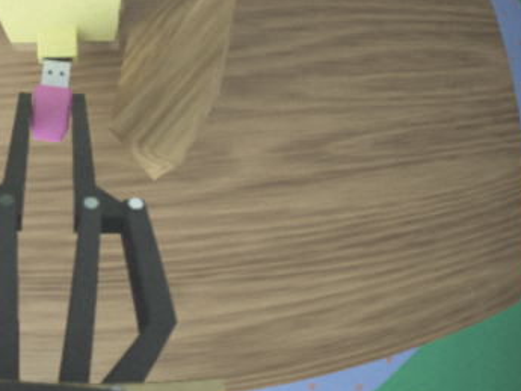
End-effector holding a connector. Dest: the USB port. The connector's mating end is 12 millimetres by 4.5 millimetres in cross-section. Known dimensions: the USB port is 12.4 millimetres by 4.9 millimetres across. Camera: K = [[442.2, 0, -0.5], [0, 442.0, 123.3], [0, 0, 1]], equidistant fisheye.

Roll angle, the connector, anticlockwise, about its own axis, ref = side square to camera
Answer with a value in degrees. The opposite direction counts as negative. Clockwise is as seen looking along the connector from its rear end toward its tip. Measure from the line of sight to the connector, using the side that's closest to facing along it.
1
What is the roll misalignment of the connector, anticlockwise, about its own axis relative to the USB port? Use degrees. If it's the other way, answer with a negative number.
-5
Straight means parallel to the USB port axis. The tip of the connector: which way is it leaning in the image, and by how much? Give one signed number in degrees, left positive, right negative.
-6°
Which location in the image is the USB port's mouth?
x=57, y=59
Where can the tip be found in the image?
x=57, y=62
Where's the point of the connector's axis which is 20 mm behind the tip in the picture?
x=51, y=105
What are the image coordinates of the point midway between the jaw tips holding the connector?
x=51, y=102
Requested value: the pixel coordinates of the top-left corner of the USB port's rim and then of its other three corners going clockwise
x=43, y=58, x=71, y=57, x=71, y=61, x=44, y=61
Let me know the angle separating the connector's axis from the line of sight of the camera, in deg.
72
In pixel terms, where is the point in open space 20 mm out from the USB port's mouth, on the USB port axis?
x=57, y=102
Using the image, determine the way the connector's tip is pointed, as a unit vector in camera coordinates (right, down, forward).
[0.15, -0.98, 0.16]
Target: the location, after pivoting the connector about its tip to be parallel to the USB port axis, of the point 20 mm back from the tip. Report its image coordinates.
x=56, y=105
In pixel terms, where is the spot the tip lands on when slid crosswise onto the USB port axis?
x=57, y=63
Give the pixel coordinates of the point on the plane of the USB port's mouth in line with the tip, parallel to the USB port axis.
x=57, y=58
